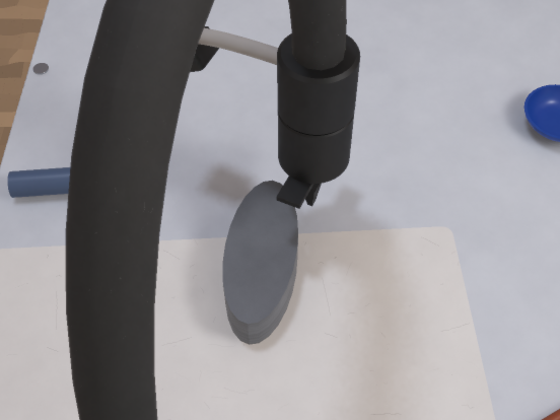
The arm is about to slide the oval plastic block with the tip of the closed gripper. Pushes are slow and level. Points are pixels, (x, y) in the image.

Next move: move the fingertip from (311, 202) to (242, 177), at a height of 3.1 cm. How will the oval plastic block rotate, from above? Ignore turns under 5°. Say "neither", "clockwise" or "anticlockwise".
anticlockwise
